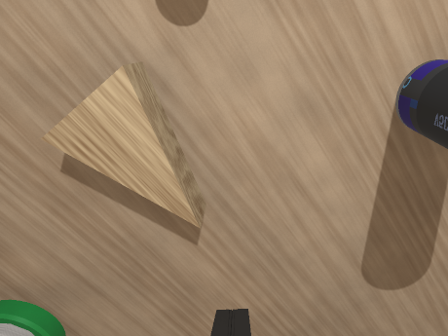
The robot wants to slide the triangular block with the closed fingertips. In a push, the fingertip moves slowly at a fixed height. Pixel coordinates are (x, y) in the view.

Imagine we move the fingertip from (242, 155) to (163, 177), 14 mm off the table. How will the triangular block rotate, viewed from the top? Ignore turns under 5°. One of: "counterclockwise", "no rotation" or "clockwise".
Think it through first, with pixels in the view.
In the view, it goes mostly left.
The center of mass is at (134, 142).
The push's line passes below the center of mass.
Pushing left, below the center of mass, turns it clockwise.
Answer: clockwise
